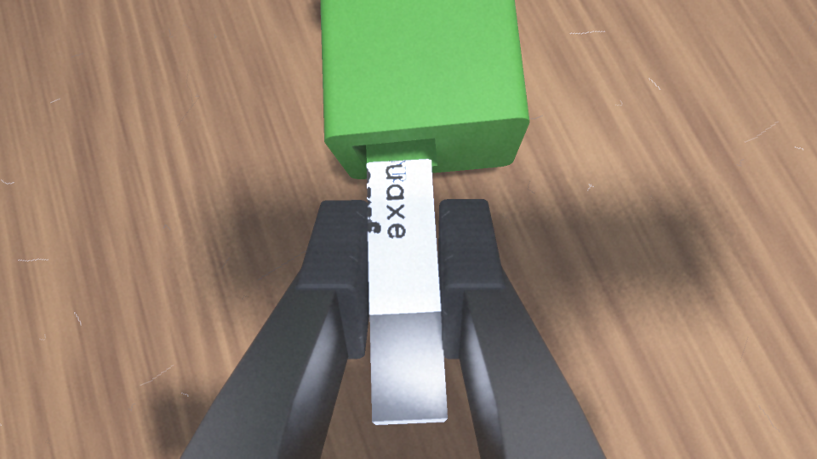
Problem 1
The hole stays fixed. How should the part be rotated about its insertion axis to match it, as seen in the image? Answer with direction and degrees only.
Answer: counterclockwise 4 degrees
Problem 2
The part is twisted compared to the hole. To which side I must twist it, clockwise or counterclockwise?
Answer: Counterclockwise
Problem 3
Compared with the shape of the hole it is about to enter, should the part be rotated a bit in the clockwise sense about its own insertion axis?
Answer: No
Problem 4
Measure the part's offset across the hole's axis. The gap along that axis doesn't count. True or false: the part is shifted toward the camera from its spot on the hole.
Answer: False
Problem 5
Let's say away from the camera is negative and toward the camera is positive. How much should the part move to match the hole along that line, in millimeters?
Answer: +3.3 mm
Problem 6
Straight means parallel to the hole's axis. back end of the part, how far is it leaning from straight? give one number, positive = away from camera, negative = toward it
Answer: -5°
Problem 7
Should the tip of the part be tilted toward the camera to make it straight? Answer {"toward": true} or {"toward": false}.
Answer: {"toward": true}
